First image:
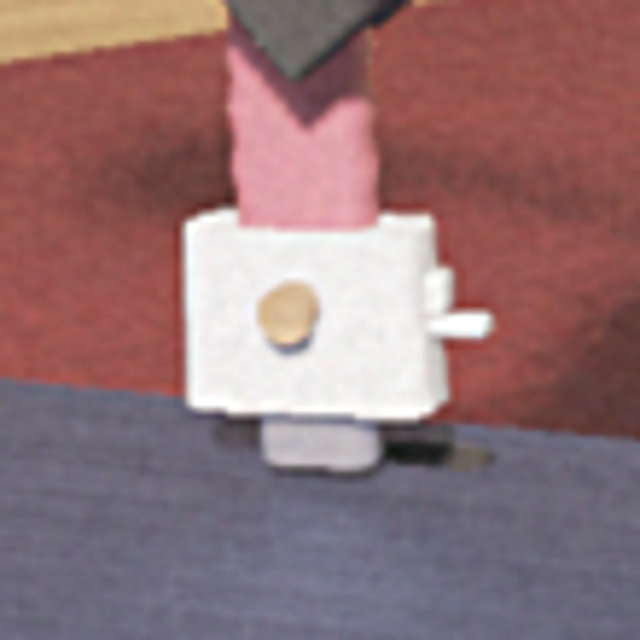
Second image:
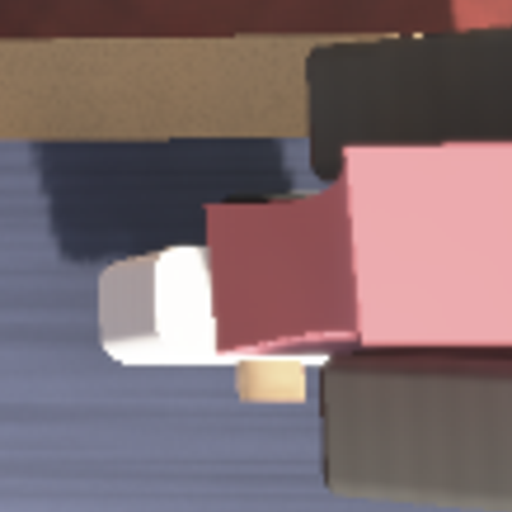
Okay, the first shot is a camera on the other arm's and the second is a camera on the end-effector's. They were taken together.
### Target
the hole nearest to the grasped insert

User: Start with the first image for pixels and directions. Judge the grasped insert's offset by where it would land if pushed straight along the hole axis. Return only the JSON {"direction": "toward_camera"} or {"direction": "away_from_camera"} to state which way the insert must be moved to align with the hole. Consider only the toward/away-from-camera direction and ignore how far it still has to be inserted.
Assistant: {"direction": "away_from_camera"}

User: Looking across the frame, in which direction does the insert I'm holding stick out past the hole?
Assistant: To the left.

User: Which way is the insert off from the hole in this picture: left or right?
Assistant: left

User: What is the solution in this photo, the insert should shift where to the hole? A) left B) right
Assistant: B

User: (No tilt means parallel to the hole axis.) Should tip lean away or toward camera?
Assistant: away
